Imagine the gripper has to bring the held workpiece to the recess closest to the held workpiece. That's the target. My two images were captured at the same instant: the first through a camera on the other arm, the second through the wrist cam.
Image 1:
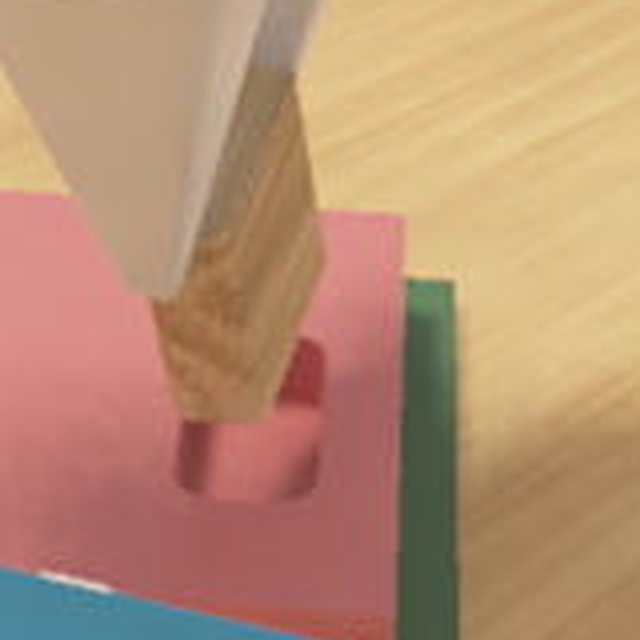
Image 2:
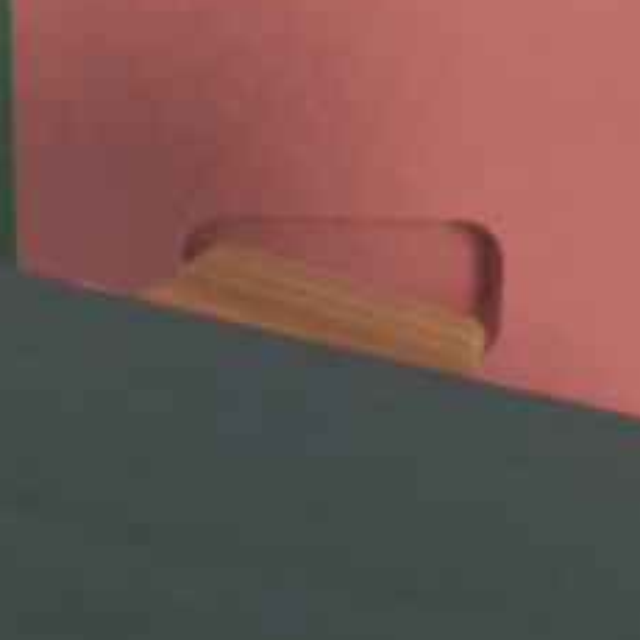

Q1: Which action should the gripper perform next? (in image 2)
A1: Tilt the held workpiece's tail end 11° right and 10° away from the camera, pivoting on its leading end. Turn it 13° counterclockwise, as seen from its tail end. Then guide it straight in.

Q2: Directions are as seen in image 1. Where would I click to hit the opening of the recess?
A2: (253, 411)

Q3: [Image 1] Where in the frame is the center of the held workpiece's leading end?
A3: (253, 332)

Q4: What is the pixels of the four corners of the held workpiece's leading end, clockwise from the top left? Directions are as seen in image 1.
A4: (243, 245), (331, 252), (264, 428), (169, 418)

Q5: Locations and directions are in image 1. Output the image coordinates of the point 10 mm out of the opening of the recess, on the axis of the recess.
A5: (255, 329)

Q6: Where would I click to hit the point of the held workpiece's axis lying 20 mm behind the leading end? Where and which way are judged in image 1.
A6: (221, 180)

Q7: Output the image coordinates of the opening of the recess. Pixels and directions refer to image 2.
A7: (342, 290)

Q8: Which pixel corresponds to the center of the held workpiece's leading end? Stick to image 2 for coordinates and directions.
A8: (334, 331)

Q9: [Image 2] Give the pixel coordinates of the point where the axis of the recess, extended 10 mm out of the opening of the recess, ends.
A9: (344, 333)

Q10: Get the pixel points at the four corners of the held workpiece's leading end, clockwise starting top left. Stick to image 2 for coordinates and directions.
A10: (211, 236), (489, 322), (459, 429), (185, 340)

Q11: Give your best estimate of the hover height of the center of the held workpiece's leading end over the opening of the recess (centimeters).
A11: 1.02 cm

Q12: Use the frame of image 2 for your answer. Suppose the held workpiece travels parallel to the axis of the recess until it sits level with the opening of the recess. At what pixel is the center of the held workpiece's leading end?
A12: (333, 288)

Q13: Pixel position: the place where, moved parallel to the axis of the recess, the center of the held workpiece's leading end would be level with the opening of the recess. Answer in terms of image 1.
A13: (250, 416)

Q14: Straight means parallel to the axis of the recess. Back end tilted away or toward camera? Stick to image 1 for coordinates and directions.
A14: toward

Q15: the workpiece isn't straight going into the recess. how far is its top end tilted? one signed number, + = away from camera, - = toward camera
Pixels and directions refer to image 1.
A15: -11°
